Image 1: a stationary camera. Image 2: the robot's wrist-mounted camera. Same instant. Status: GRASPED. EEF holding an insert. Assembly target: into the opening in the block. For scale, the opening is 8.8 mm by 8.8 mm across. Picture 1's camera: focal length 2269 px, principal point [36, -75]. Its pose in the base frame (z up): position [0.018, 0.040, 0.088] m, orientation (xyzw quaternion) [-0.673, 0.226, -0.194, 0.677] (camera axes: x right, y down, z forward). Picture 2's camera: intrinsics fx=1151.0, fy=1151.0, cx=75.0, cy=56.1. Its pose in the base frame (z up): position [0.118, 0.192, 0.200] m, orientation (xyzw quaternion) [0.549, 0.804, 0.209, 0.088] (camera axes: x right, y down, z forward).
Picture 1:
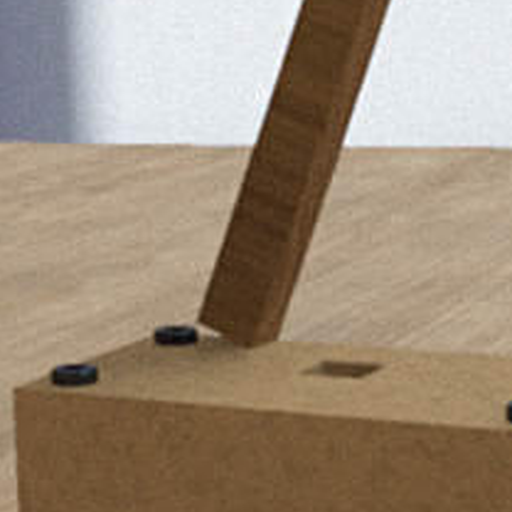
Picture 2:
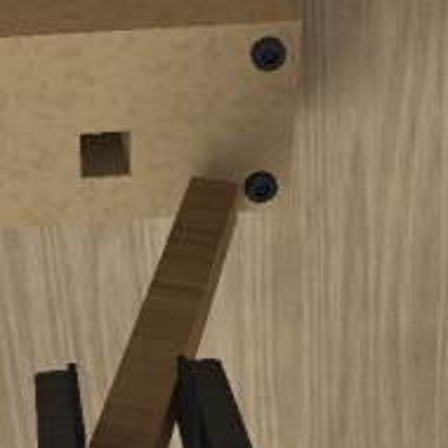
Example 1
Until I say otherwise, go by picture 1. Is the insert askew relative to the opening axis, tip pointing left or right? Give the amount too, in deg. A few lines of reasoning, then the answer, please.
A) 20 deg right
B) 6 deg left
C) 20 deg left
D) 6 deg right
Tip at [237, 330]
30 mm back along its center line: [308, 117]
If it were straight, that would be at [226, 100]
The difference has a component of 80.5 px right
At about 7.78 px/mm, that's 80.5 / 7.78 = 10.3 mm
Its rear end leans asin(10.3 / 30) = 20° that way, so its tip points left
So: C

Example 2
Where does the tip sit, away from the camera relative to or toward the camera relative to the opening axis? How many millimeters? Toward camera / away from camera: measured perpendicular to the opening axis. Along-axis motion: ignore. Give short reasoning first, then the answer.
Picture 1: tip at [237, 330], opening at [340, 368]
Picture 2: tip at [214, 199], opening at [106, 155]
Let g be the gap along the axis, d the offset away from picture 1's camera, and s the offset to the right in picture 1
s ≈ -12.8 mm
In picture 1 it looks 5.0 mm out along the axis: 0.98 g + 0.2 d = 5.0
In picture 2 it looks 11.5 mm out along the axis: 0.52 g + 0.82 d + 0.23 s = 11.5
Solving: g = 1.7 mm, d = 16.5 mm
So: 16.5 mm away

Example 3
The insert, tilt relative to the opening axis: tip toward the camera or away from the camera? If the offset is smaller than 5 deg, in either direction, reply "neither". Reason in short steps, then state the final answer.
If it were straight, the insert would be seen about 79° from end-on
It's seen about 71° from end-on
Its rear end leans 79 - 71 = 8° toward the camera, so its tip points away from the camera
So: Away
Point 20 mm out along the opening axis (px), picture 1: [333, 204]
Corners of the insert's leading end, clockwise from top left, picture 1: [195, 322], [224, 312], [277, 339], [249, 349]
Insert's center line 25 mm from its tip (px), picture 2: [184, 286]
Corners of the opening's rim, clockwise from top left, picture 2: [80, 134], [131, 131], [131, 175], [81, 178]
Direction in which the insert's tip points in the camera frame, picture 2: [0.29, -0.44, 0.85]
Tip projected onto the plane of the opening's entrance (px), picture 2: [212, 193]
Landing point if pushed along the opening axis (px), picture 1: [237, 344]

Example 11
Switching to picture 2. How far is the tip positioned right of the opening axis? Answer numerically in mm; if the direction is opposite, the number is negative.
15.9

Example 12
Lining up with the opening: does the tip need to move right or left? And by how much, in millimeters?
15.9 mm left
